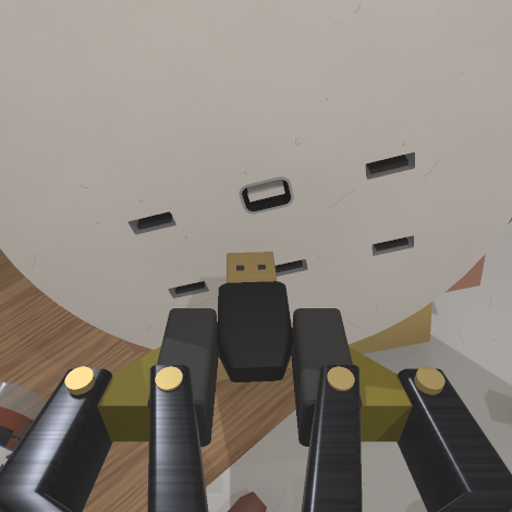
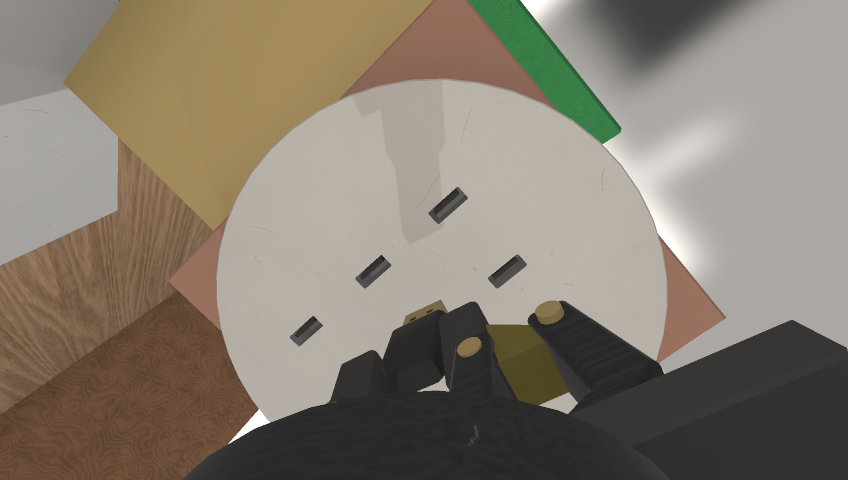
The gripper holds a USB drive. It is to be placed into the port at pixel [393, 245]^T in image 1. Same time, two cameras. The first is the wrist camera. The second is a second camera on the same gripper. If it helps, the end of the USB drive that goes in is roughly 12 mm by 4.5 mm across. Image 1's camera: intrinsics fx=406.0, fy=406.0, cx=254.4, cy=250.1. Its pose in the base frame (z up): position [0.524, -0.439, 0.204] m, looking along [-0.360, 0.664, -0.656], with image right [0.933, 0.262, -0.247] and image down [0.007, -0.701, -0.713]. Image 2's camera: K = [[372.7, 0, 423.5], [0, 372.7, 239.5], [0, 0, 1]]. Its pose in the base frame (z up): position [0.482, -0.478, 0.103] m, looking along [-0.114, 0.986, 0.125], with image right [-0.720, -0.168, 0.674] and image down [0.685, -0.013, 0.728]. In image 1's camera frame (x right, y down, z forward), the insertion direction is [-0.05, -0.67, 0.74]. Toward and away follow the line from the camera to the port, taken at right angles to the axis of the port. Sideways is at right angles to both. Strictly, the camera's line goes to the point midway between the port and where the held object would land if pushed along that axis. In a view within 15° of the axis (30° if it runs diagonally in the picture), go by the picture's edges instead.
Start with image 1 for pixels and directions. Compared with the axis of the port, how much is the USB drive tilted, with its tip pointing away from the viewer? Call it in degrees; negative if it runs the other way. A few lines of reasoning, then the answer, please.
Tip at [250, 257]
30 mm back along its center line: [256, 359]
If it were straight, that would be at [256, 356]
The difference has a component of 2.2 px away from the viewer
At about 2.94 px/mm, that's 2.2 / 2.94 = 0.7 mm
Its back end leans asin(0.7 / 30) = 1° that way, so its tip points toward the viewer
Answer: -1
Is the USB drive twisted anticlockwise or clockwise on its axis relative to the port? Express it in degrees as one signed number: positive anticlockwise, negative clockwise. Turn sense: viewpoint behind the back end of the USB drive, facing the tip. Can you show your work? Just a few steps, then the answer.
Across its tip, its midline runs from [227, 258] to [273, 257]
Matched to the port, that would run from [228, 262] to [272, 253]
So it's rolled about 14° clockwise
Answer: -14
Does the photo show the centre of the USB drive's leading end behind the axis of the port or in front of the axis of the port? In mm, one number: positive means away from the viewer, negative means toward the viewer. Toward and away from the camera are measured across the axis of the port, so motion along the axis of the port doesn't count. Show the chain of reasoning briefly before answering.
Image 1: tip at [250, 257], port at [393, 245]
Image 2: tip at [426, 313], port at [306, 331]
Let g be the gap along the axis, d the offset away from image 1's camera, and s the offset to the right in image 1
s ≈ -38.8 mm
In image 1 it looks -11.3 mm out along the axis: 0.72 g + 0.68 d + 0.15 s = -11.3
In image 2 it looks 24.4 mm across the axis (right is positive): -1.0 d - 0.09 s = 24.4
Solving: g = 12.1 mm, d = -20.9 mm
Answer: -20.9
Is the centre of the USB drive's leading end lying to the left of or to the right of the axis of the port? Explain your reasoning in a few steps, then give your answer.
Tip at [250, 257], port at [393, 245]
Gap along the axis ≈ 11.9 mm
Pushed straight in, it lands at [248, 229]
Its miss has a component of 135.1 px to the left
Scale that way ≈ 3.48 px/mm
Offset = 135.1 / 3.48 = 38.8 mm
Answer: left
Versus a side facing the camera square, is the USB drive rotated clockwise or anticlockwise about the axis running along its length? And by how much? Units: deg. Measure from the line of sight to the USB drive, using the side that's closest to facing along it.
2° clockwise
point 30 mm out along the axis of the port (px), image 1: [430, 326]
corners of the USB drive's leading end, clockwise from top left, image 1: [226, 252], [273, 250], [272, 263], [227, 264]
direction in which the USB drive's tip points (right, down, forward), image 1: [-0.05, -0.69, 0.73]
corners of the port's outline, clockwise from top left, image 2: [289, 337], [313, 315], [323, 325], [299, 347]
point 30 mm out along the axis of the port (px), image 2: [263, 384]
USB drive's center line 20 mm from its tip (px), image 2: [420, 346]
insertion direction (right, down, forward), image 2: [0.07, -0.23, 0.97]
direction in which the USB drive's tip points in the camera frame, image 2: [0.08, -0.21, 0.97]
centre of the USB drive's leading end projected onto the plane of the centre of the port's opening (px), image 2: [428, 298]
